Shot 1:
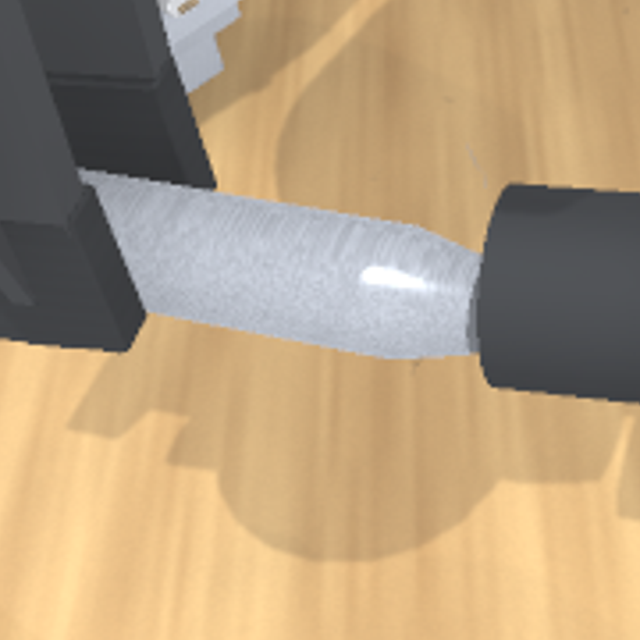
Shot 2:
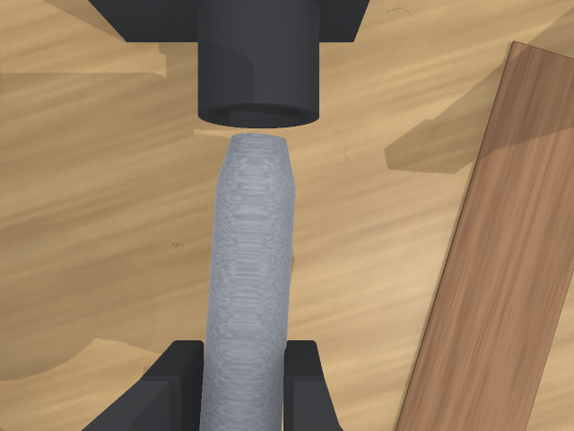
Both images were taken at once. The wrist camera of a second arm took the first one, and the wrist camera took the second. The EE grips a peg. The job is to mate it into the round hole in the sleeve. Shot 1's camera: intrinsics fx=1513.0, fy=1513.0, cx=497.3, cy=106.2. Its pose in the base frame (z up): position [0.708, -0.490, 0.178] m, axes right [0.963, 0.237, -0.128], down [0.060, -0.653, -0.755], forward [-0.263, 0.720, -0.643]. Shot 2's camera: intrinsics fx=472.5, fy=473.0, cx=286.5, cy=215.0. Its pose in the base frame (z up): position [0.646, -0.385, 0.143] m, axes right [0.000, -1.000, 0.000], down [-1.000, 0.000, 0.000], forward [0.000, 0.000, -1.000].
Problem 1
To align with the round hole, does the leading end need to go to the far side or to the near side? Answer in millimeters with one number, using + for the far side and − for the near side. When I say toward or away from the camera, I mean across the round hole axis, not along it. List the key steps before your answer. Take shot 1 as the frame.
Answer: Shot 1: leading end at (481, 306), round hole at (505, 284)
Shot 2: leading end at (259, 139), round hole at (259, 117)
Let g be the gap along the axis, d the offset away from shot 1's camera, and s the offset downward in shot 1
s ≈ 2.7 mm
In shot 1 it looks 2.5 mm out along the axis: 0.97 g - 0.25 d = 2.5
In shot 2 it looks 0.0 mm across the axis (right is positive): -0.61 d + 0.79 s = 0.0
Solving: g = 3.5 mm, d = 3.5 mm
Answer: -3.5
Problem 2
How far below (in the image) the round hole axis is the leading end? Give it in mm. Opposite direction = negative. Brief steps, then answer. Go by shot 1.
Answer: Leading end at (481, 306), round hole at (505, 284)
Gap along the axis ≈ 3.5 mm
Pushed straight in, it lands at (510, 309)
Its miss has a component of 23.9 px toward the bottom of the picture
Scale that way ≈ 8.78 px/mm
Offset = 23.9 / 8.78 = 2.7 mm
Answer: 2.7
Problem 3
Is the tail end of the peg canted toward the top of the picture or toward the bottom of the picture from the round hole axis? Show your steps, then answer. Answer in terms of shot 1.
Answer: Leading end at (481, 306)
30 mm back along its center line: (248, 263)
If it were straight, that would be at (245, 283)
The difference has a component of 19.4 px toward the top of the picture
At about 8.28 px/mm, that's 19.4 / 8.28 = 2.3 mm
Its tail end leans asin(2.3 / 30) = 4° that way, so its leading end points toward the bottom of the picture
Answer: up
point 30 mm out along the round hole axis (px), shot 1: (262, 261)
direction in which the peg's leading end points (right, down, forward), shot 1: [0.95, 0.14, -0.27]
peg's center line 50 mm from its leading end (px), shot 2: (243, 390)
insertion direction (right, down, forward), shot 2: [0.00, -1.00, 0.00]
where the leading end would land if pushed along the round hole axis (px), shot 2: (259, 122)
